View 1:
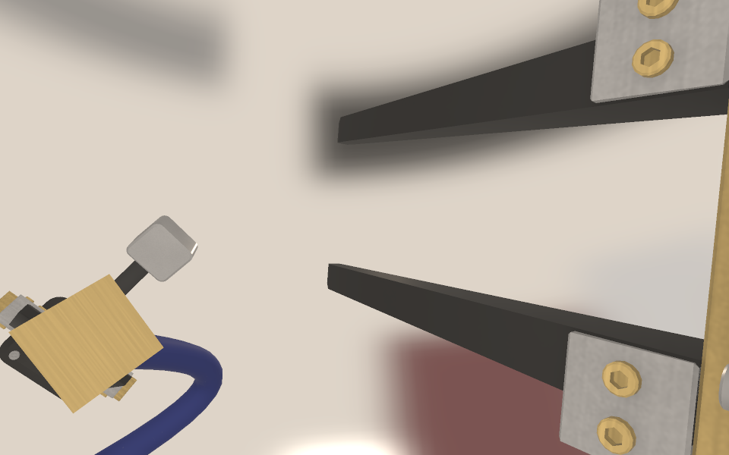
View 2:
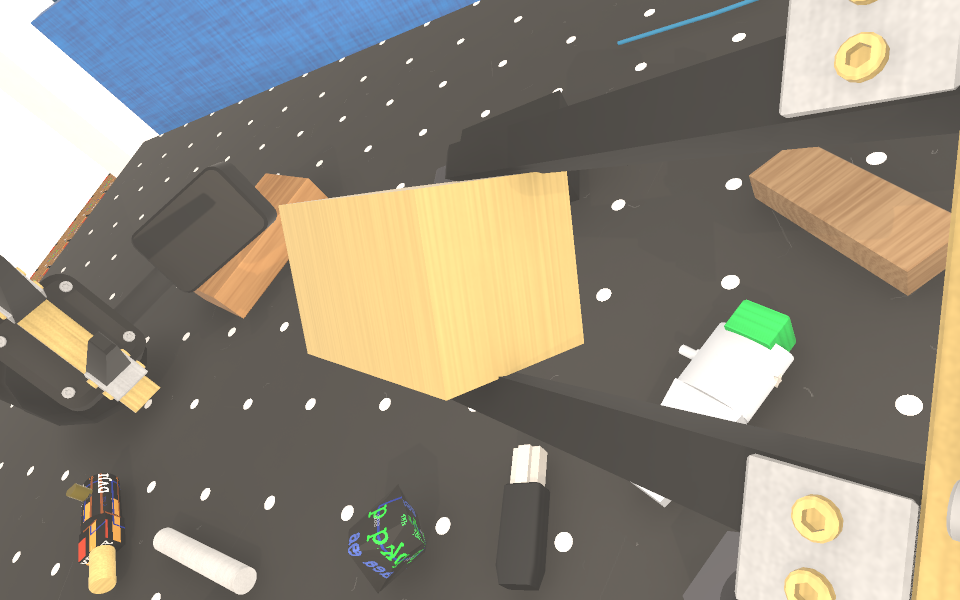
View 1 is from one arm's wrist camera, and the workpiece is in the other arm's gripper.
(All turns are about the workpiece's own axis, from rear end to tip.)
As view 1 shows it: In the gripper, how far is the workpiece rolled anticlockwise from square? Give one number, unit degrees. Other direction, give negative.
-15.4
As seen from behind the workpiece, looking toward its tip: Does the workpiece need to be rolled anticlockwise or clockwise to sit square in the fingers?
clockwise
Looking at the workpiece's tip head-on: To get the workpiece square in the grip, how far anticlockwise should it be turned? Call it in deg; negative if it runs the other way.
15.4
